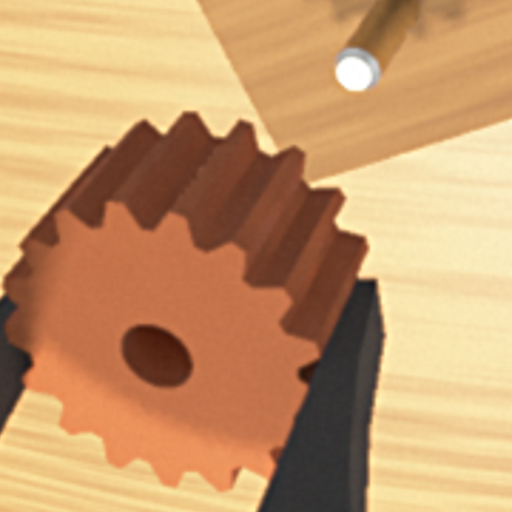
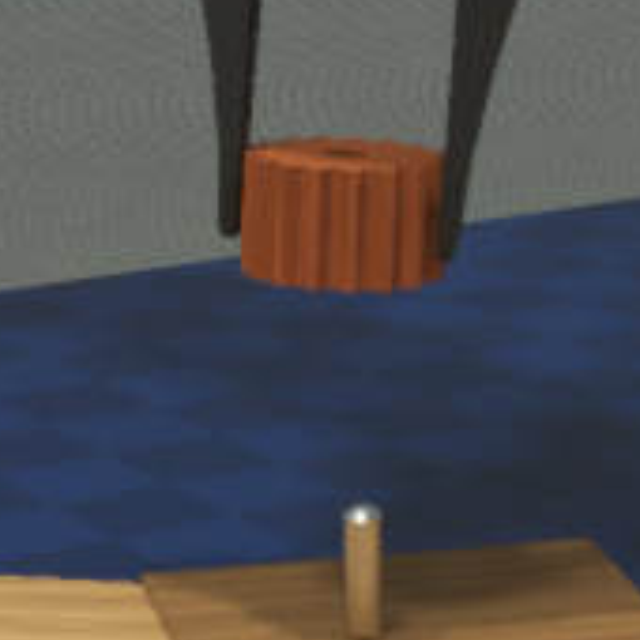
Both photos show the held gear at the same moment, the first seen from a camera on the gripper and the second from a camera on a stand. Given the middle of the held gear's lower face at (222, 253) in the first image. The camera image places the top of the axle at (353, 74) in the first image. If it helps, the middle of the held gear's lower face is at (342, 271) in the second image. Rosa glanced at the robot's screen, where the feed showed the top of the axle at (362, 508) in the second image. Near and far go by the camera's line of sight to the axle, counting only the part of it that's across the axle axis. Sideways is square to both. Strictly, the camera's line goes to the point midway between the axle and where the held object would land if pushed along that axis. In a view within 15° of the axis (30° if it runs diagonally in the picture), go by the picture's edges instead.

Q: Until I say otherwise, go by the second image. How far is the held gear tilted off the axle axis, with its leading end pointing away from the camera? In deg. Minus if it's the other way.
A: -2

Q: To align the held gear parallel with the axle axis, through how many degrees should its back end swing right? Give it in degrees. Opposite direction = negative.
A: -3

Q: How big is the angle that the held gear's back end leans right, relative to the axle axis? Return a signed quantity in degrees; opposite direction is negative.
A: 3

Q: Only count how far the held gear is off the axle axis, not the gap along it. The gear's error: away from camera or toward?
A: Toward the camera.

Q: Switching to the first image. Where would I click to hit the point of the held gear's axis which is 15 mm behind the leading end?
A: (178, 322)

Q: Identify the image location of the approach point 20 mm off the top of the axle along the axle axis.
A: (309, 140)

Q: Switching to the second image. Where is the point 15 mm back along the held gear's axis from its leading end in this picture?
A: (345, 190)

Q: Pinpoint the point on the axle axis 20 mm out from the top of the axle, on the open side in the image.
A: (361, 404)

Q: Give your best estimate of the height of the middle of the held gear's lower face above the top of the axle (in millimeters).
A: 45

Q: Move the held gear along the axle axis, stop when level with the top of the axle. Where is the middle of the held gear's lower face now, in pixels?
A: (345, 510)

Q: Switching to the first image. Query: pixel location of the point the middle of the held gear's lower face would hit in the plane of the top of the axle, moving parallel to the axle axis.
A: (336, 83)
